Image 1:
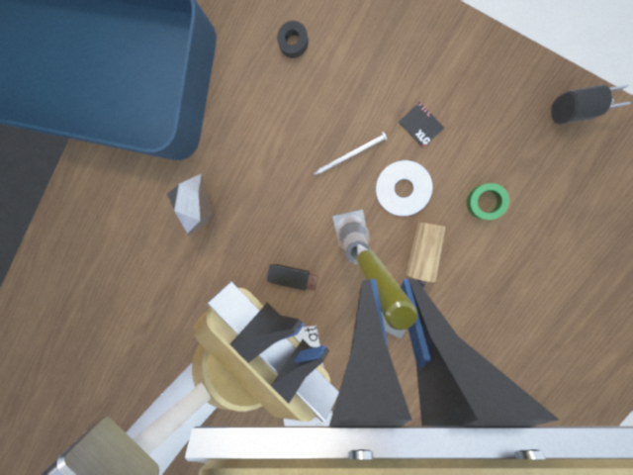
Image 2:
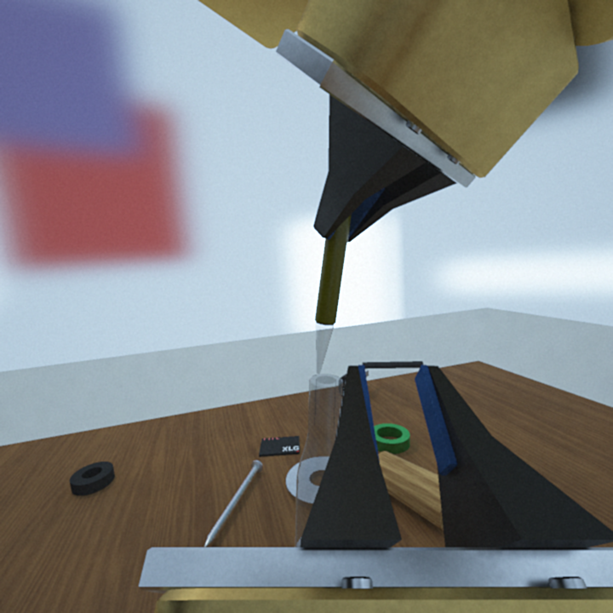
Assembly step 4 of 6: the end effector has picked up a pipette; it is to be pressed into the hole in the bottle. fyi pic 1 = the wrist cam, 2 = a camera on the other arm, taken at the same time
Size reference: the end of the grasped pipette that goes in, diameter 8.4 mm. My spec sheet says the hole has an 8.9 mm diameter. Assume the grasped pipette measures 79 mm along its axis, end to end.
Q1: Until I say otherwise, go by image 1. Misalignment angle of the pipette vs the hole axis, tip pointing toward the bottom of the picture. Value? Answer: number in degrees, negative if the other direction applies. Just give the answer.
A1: -3

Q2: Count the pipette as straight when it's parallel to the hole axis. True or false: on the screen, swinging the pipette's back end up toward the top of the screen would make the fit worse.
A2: False

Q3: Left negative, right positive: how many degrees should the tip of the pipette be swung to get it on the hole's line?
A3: 5°

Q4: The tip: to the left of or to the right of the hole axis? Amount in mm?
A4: 0 mm

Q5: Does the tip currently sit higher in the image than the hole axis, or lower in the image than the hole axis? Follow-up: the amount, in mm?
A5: Higher, 5 mm
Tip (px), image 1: (358, 245)
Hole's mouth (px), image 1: (358, 252)
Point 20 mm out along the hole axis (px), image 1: (361, 262)
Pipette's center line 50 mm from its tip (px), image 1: (379, 279)
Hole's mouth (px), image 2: (325, 379)
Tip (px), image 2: (318, 373)
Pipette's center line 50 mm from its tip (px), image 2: (333, 262)
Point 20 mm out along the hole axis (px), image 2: (327, 336)
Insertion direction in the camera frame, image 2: [-0.02, 0.98, 0.20]
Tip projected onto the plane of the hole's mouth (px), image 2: (318, 376)
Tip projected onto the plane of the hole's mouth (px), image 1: (358, 245)
